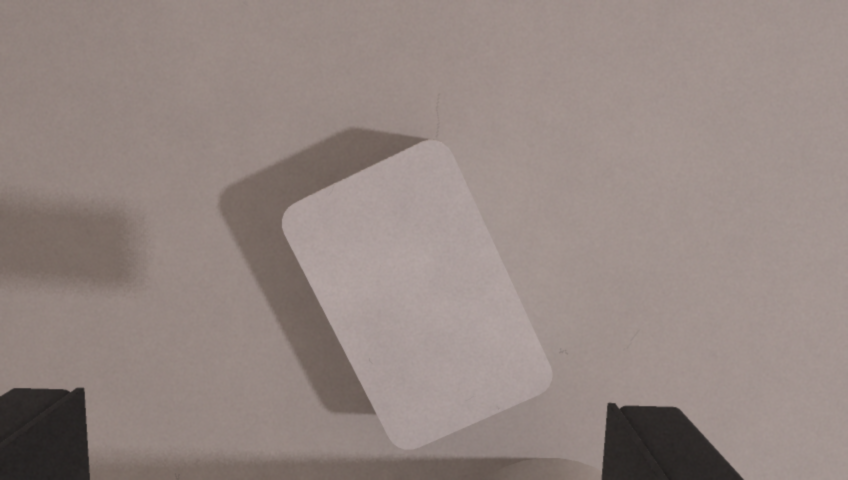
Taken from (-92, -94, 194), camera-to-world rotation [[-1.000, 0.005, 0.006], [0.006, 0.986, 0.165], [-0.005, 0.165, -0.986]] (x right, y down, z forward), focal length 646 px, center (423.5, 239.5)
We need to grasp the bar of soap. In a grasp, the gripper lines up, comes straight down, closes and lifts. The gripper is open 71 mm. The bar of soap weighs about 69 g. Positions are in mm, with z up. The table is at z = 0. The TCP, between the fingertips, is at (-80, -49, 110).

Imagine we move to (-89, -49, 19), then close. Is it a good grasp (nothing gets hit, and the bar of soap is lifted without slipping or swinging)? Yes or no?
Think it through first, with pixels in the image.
Open fingertips: (291, 292) and (545, 299)
Their height above the table: 19 mm
Way in: clear.
The fingers overlap it by 4 mm from their tips.
Width at the pads: 65 mm
Once gripped, the pads press on it about 15° from head-on.
Weight: about 69 g
Center of mass: (420, 291), 1 mm horizontally from the middle of where it's gripped
The pads can hold that.
Answer: Yes

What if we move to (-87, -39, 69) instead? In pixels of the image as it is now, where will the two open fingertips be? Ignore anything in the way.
(231, 401) and (579, 411)
